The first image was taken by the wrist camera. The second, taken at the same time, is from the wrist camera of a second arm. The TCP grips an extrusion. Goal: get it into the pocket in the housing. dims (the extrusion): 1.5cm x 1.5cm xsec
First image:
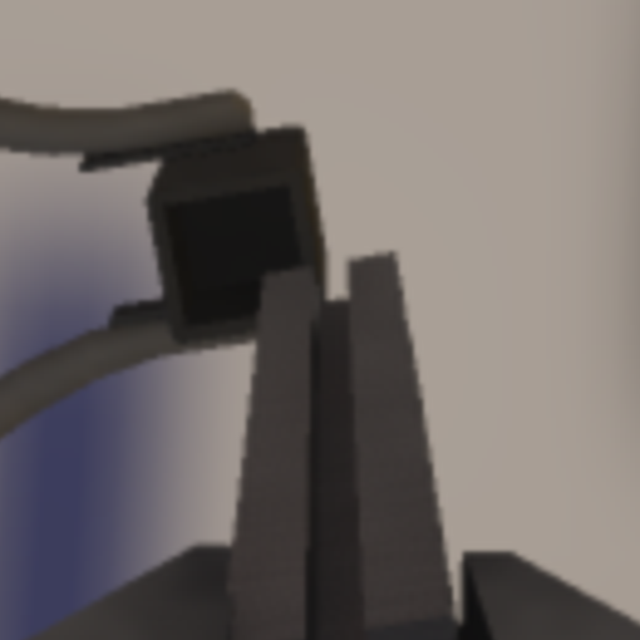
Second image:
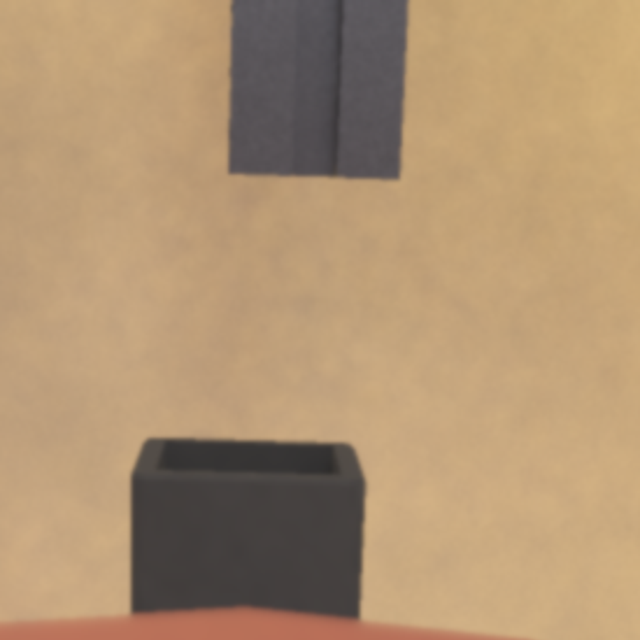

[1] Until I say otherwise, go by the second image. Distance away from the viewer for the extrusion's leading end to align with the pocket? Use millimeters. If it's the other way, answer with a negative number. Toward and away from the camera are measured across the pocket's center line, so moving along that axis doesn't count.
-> -12.2
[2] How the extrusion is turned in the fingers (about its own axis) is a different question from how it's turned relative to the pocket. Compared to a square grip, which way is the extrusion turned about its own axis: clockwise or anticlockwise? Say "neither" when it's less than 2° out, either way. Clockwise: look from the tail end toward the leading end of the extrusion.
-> anticlockwise
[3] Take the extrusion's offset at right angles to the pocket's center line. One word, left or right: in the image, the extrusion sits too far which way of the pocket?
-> right
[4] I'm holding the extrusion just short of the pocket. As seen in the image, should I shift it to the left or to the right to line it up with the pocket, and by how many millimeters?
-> To the left, 4.8 mm
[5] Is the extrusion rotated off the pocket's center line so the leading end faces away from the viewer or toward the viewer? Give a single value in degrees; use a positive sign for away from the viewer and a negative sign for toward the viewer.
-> 0
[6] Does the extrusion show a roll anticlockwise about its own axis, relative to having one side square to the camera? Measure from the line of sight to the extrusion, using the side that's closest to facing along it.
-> yes
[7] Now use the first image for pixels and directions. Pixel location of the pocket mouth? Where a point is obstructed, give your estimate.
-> (236, 256)
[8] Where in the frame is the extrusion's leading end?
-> (341, 326)
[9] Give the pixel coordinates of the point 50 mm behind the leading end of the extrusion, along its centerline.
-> (346, 460)
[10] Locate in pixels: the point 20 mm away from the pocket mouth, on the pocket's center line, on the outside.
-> (230, 294)
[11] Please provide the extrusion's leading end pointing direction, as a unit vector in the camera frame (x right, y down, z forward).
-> [0.03, -0.25, 0.97]
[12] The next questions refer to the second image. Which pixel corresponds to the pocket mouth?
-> (249, 456)
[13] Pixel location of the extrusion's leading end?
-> (310, 176)
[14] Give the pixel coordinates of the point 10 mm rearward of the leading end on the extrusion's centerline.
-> (314, 59)
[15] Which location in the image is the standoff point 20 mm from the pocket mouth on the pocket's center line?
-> (254, 222)
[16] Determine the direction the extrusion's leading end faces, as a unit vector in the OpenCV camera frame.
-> [-0.03, 0.95, 0.31]
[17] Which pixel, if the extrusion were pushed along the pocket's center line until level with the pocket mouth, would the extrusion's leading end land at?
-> (301, 436)
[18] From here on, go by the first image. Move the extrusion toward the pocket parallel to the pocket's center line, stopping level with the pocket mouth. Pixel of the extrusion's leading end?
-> (340, 279)
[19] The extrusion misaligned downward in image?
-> Yes
